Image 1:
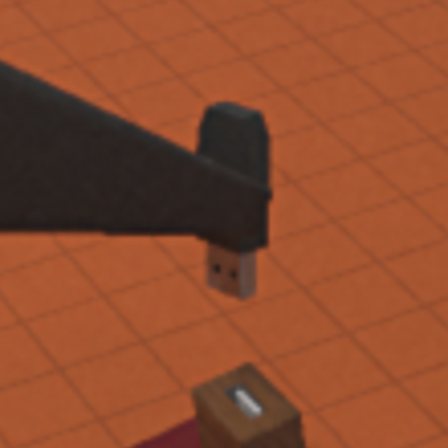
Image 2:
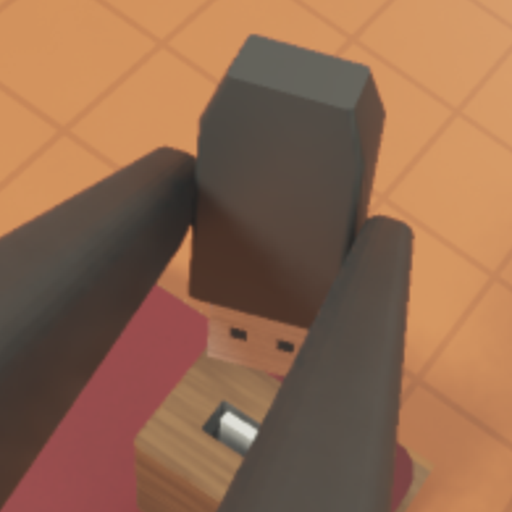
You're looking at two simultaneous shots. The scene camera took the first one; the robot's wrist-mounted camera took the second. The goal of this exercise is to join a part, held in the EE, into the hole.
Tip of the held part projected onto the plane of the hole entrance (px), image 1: [246, 397]
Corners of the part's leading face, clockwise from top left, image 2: [220, 326], [322, 353], [310, 384], [205, 356]
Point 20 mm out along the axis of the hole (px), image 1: [235, 335]
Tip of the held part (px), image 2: [264, 355]
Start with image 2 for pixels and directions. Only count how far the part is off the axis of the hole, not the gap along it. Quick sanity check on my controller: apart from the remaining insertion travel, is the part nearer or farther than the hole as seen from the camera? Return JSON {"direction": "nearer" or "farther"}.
{"direction": "farther"}
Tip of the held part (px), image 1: [230, 291]
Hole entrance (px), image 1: [245, 400]
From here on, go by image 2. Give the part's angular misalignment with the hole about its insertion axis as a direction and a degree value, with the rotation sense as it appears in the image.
anticlockwise 16 deg
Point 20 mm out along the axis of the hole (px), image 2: [260, 395]
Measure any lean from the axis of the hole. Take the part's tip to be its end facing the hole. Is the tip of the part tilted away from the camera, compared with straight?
No
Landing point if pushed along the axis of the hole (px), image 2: [249, 430]
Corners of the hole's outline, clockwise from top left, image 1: [223, 391], [240, 383], [267, 409], [250, 418]
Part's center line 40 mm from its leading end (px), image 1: [233, 127]
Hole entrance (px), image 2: [250, 439]
